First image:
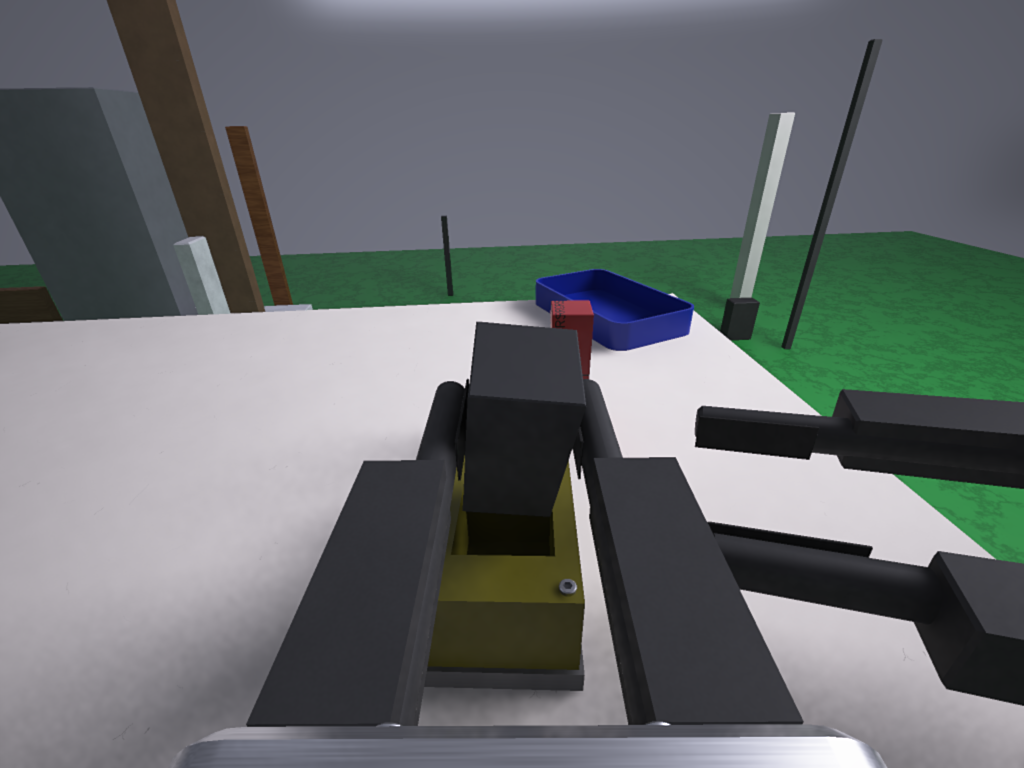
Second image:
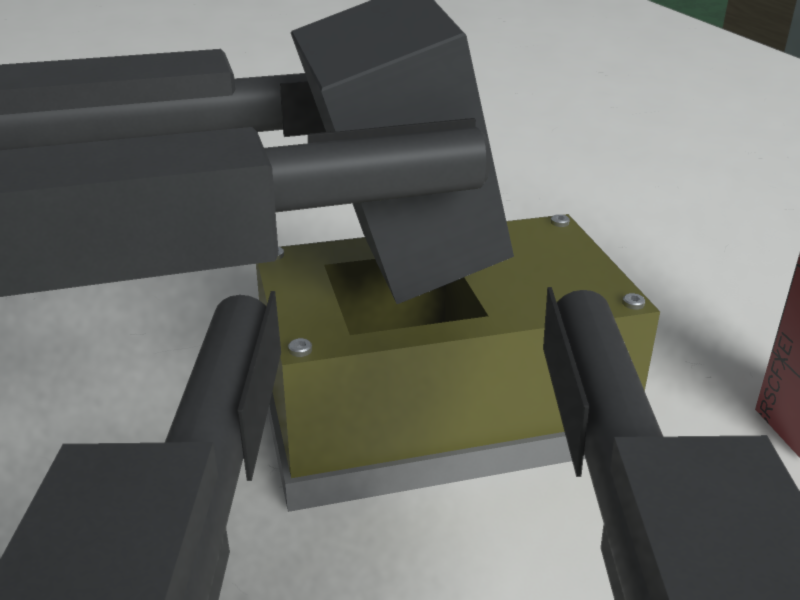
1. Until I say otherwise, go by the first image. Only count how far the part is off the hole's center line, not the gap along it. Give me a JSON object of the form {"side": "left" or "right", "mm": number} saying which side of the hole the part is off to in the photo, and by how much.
{"side": "right", "mm": 1}
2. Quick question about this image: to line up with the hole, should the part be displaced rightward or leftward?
It should be displaced leftward.
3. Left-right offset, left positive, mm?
-1 mm
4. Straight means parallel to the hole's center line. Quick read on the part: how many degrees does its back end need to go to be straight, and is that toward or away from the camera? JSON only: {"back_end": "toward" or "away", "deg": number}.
{"back_end": "away", "deg": 18}
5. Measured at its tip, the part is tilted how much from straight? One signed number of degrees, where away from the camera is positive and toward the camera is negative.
+18°
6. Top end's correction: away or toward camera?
away
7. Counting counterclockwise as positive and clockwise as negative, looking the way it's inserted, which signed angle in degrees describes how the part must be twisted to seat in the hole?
-2°
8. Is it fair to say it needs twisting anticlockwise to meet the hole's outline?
No
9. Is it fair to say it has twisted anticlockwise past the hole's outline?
Yes
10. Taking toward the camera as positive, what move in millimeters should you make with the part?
9 mm
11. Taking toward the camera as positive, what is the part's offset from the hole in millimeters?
-9 mm
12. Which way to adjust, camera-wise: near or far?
Near.
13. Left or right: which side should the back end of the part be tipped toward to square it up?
Left
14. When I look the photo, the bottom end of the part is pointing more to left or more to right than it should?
left
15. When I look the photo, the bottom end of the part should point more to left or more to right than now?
right
